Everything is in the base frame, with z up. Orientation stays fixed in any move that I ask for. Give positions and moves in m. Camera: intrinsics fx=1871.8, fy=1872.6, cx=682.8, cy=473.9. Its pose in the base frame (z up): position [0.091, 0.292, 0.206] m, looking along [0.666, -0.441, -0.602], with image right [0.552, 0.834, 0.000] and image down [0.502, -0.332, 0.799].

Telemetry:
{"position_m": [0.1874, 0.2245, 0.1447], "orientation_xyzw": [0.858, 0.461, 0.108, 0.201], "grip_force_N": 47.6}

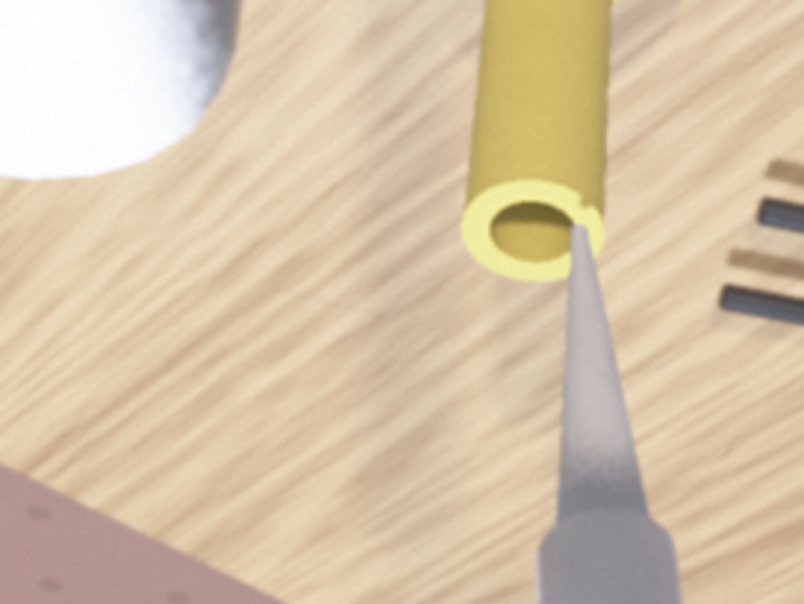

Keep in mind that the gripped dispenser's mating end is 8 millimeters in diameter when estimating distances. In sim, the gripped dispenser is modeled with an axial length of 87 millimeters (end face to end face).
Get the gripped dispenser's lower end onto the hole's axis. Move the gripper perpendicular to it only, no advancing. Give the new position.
[0.1872, 0.2190, 0.1447]
